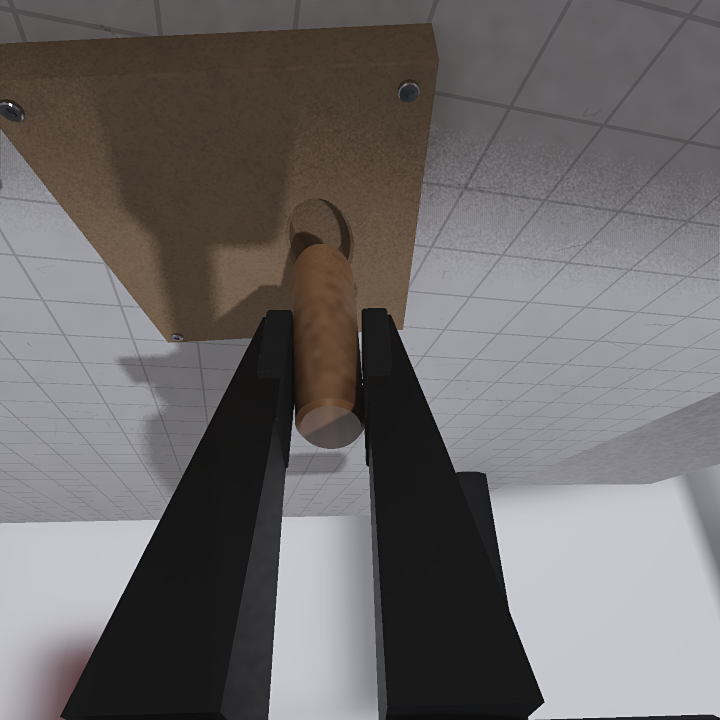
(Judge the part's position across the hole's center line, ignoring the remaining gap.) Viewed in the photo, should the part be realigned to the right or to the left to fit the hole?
Left
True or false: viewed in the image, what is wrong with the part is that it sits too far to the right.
True
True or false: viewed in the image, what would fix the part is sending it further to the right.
False
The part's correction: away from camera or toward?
Toward the camera.
